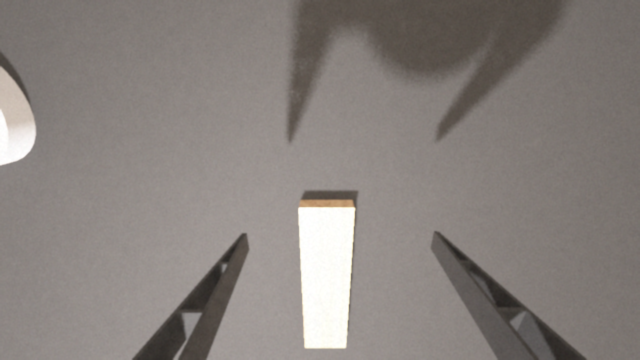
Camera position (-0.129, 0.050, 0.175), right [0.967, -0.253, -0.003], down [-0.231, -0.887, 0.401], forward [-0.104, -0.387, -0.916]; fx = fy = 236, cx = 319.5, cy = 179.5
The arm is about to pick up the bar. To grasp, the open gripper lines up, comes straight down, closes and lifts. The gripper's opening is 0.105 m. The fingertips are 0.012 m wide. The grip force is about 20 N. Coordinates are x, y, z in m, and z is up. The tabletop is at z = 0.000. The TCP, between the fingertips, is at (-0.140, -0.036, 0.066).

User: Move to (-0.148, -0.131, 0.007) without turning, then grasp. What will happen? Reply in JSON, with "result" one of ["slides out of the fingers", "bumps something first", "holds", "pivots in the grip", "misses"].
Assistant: {"result": "holds"}

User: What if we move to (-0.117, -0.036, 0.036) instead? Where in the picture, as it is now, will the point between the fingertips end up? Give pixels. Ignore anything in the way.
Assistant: (369, 205)

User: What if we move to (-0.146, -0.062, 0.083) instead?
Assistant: (342, 300)

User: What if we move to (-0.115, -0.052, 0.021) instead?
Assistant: (372, 213)

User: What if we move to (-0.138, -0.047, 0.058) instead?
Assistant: (345, 244)

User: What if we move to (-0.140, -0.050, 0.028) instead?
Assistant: (341, 222)

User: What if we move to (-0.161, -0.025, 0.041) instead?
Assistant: (303, 208)

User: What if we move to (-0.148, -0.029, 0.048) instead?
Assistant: (324, 216)

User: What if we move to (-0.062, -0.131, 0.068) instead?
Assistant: (481, 328)
